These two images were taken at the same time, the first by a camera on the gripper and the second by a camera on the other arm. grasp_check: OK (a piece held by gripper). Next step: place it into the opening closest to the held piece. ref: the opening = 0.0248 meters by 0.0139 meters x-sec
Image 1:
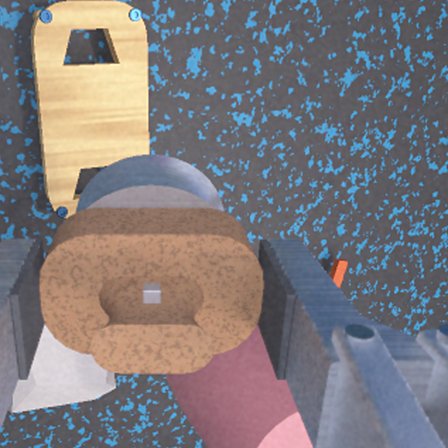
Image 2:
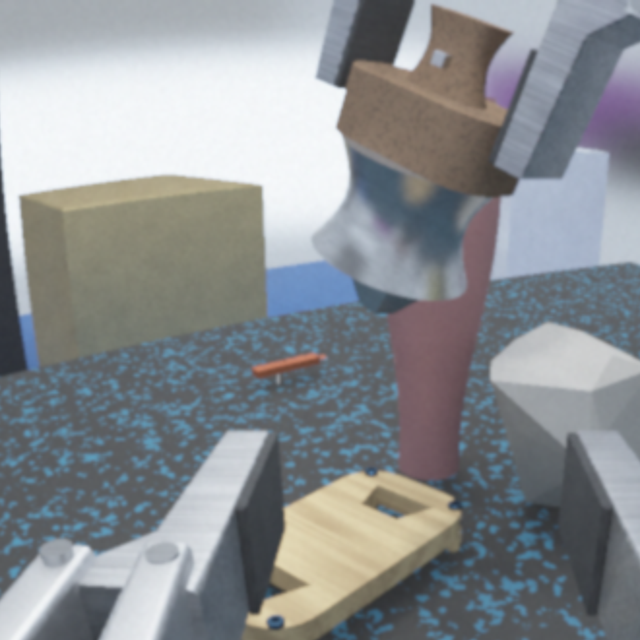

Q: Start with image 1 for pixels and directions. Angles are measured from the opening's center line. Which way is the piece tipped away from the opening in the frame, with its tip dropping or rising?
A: rising
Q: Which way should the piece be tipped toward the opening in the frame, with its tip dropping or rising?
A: dropping
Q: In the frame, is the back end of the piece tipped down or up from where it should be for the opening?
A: down
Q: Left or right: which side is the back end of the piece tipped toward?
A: Left
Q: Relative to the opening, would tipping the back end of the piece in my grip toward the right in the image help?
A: Yes
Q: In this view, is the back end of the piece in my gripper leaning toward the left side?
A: Yes
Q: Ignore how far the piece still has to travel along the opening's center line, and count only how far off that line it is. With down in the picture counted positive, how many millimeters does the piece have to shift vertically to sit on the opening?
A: 9 mm
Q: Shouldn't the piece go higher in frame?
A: No
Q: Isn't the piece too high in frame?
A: Yes
